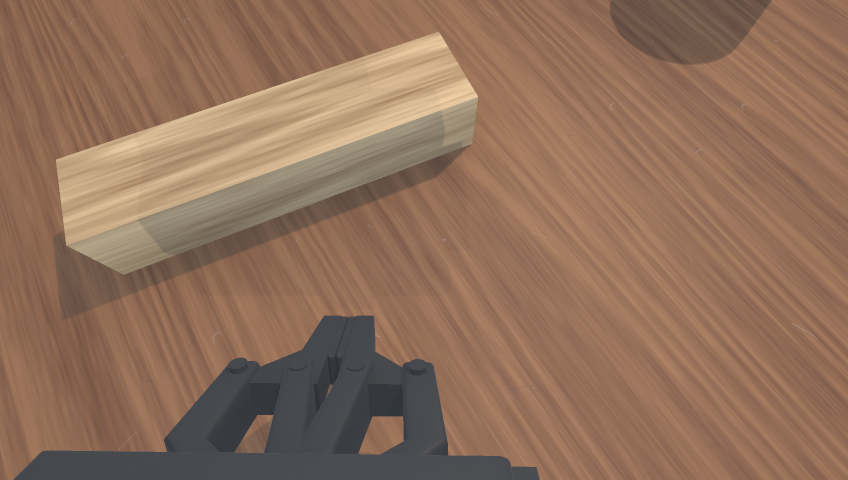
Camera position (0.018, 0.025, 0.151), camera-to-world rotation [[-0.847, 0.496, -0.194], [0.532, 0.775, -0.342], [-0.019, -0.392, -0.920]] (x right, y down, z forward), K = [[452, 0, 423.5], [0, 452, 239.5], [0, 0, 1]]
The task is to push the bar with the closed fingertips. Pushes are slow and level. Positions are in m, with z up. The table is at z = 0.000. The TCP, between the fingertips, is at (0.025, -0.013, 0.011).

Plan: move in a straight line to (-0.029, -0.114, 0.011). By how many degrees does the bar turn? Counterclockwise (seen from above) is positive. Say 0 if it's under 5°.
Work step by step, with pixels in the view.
The push goes from (349, 329) to (349, 52).
In the view, it goes mostly up.
The center of mass is at (284, 150). Projected to the push's height, it's at (286, 154).
The push's line passes right of the center of mass.
Pushing up, right of the center of mass, turns it counterclockwise.
Answer: 31

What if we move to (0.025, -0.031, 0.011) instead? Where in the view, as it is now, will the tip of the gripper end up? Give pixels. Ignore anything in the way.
(325, 285)
